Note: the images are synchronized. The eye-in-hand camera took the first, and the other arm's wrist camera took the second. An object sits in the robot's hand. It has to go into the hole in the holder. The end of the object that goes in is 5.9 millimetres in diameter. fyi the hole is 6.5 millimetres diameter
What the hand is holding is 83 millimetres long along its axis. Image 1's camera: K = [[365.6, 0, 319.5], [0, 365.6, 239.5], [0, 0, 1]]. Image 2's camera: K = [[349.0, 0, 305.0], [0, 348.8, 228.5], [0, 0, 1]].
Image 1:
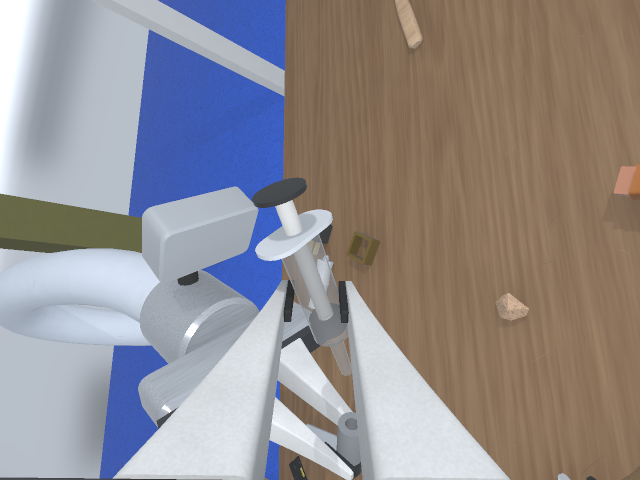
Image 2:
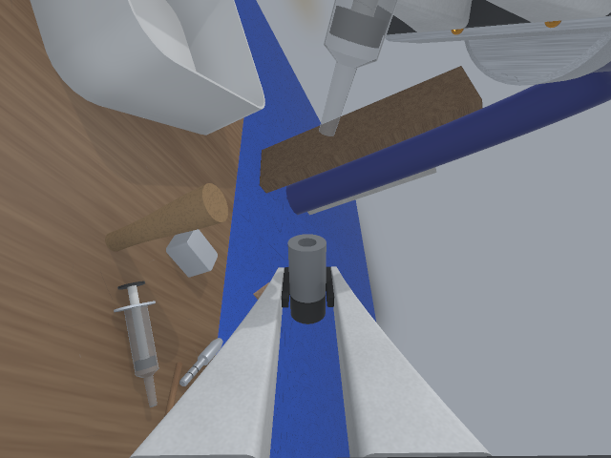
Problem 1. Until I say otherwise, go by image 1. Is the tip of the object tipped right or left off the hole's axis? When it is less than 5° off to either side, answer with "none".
right
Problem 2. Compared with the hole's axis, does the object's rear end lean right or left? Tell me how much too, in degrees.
left, 17°
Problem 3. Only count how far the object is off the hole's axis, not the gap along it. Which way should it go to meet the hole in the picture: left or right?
Right
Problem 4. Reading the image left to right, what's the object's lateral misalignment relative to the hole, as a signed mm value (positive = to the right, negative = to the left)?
-3.8 mm
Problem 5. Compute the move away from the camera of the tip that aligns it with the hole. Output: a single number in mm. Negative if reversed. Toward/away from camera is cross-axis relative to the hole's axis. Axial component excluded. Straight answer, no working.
4.8
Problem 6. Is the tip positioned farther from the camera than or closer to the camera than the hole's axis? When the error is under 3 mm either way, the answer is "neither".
closer
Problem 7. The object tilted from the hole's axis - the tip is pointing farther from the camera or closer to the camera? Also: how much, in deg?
farther, 7°
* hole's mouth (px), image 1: (352, 424)
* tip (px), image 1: (347, 371)
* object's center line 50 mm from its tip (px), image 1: (310, 274)
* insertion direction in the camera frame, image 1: [-0.02, 0.91, 0.41]
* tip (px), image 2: (326, 133)
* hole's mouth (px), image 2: (307, 242)
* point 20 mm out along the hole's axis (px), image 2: (306, 186)
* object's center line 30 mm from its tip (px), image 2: (360, 18)
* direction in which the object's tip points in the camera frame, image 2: [-0.25, 0.79, 0.56]
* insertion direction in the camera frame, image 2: [0.01, 0.91, 0.42]
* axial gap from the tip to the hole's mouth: 36.4 mm
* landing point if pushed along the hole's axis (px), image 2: (325, 242)
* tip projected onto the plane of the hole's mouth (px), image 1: (343, 432)
